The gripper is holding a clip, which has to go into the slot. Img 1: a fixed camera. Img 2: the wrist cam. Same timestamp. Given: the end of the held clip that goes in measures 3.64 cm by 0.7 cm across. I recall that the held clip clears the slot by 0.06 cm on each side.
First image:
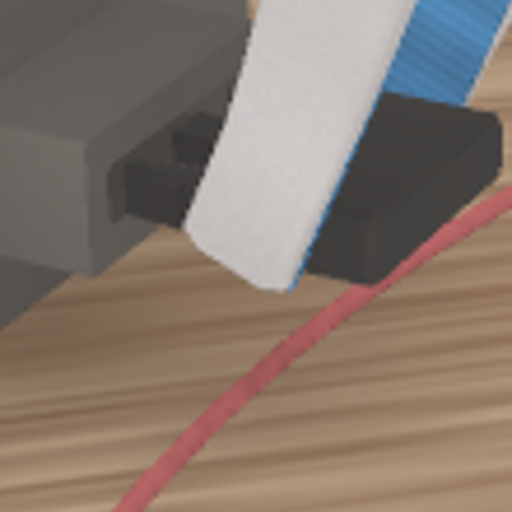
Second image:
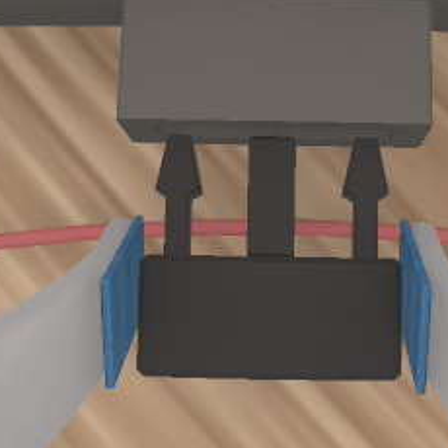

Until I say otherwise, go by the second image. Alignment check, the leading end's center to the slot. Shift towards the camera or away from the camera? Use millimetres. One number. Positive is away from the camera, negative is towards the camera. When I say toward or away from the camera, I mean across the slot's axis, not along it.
0
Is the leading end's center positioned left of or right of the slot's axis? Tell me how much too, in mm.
0 mm
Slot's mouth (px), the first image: (178, 145)
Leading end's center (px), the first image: (184, 145)
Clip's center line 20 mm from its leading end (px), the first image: (320, 174)
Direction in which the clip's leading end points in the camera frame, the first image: [-0.93, -0.25, 0.28]
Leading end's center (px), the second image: (272, 140)
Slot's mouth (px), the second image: (274, 133)
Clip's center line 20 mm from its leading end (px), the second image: (270, 266)
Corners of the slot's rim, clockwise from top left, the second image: (153, 126), (395, 130), (390, 141), (160, 137)
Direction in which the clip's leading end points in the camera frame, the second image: [0.01, -0.98, 0.19]
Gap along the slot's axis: 1 mm
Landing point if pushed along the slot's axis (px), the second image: (273, 133)
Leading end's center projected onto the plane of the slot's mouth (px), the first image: (177, 144)
